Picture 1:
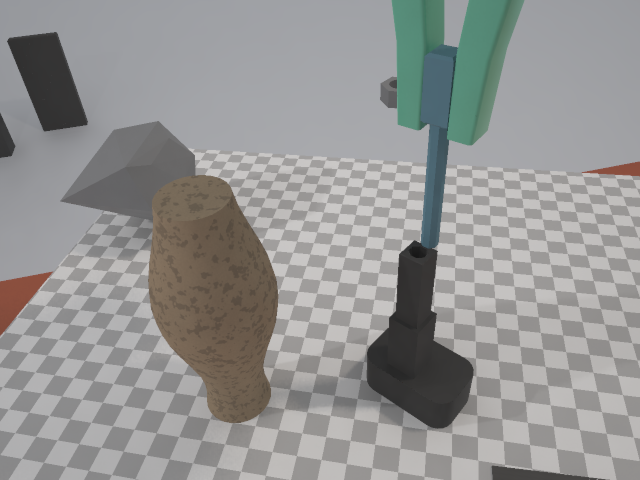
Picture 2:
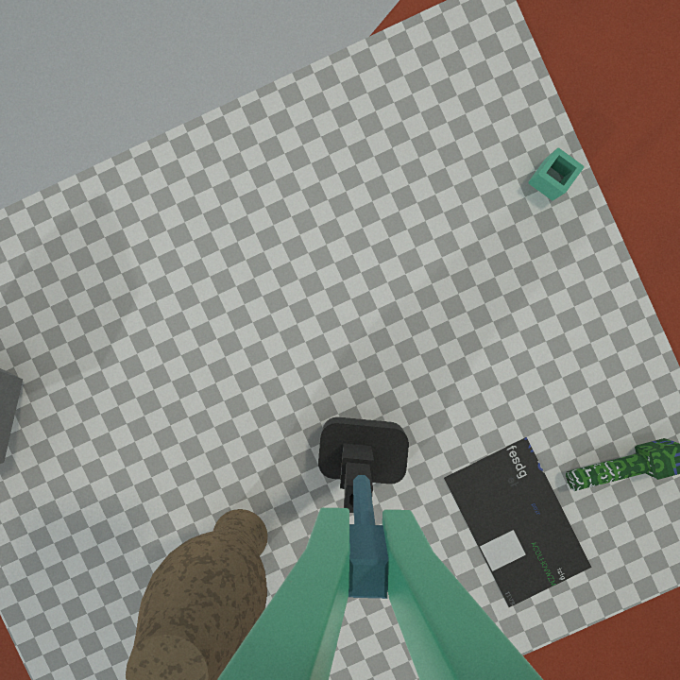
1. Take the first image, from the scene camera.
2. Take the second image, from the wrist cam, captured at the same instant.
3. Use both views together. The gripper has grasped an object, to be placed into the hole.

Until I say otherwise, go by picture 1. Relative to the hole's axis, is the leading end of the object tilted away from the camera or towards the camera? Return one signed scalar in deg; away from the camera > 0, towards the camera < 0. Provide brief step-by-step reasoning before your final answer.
If it were straight, the object would be seen about 50° from end-on
It's seen about 50° from end-on
Its rear end leans 50 - 50 = 0°
Final answer: 0
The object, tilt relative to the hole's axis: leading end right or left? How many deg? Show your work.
Leading end at x=429, y=242
50 mm back along its center line: x=439, y=135
If it were straight, that would be at x=440, y=134
The difference has a component of 1.1 px left
At about 2.88 px/mm, that's 1.1 / 2.88 = 0.4 mm
Its rear end leans asin(0.4 / 50) = 0° that way
Final answer: 0 degrees
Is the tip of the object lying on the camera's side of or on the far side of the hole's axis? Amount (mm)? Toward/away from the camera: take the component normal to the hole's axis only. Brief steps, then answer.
Picture 1: leading end at x=429, y=242, hole at x=418, y=251
Picture 2: leading end at x=361, y=483, hole at x=358, y=500
Let g be the gap along the axis, d the offset away from picture 1's camera, and s the offset to the right in picture 1
s ≈ 4.1 mm
In picture 1 it looks 4.0 mm out along the axis: 0.76 g + 0.65 d - 0.01 s = 4.0
In picture 2 it looks -6.7 mm out along the axis: 0.31 g - 0.89 d - 0.34 s = -6.7
Solving: g = 0.2 mm, d = 6.0 mm
Final answer: far side, 6.0 mm
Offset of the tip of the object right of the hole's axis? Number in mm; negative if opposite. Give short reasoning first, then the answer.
Leading end at x=429, y=242, hole at x=418, y=251
Gap along the axis ≈ 0.2 mm
Pushed straight in, it lands at x=429, y=243
Its miss has a component of 10.2 px right
Scale that way ≈ 2.49 px/mm
Offset = 10.2 / 2.49 = 4.1 mm
Final answer: +4.1
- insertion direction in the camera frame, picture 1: [0.05, 0.77, 0.64]
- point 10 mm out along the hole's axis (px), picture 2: x=358, y=508
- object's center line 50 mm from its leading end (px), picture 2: x=365, y=532
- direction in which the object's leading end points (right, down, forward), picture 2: [0.01, -0.04, 1.00]
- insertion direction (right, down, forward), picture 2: [0.01, -0.02, 1.00]
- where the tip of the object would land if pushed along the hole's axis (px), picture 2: x=361, y=483
